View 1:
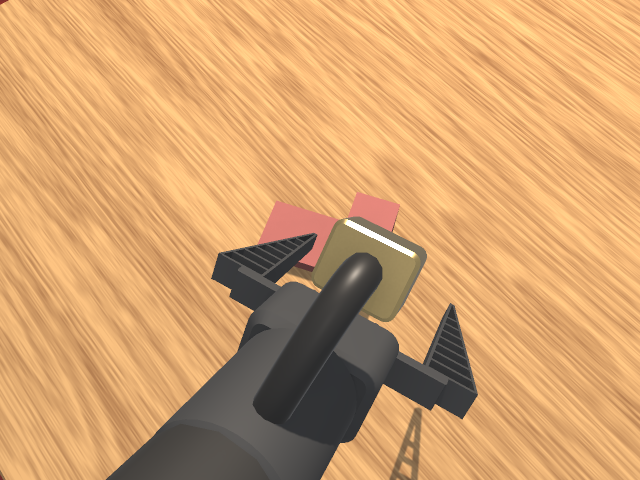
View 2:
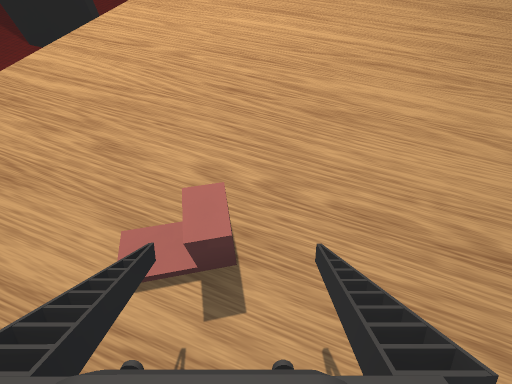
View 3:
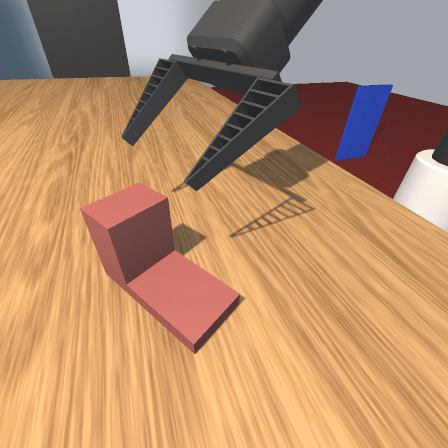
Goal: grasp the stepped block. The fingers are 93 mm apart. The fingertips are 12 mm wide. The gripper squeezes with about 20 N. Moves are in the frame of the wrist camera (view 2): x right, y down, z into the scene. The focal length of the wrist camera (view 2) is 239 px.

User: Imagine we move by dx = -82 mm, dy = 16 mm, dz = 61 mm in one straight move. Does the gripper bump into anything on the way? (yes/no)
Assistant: yes

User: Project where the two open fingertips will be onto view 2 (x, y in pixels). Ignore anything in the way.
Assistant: [88, 252] and [200, 253]

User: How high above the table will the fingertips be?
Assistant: 12 mm
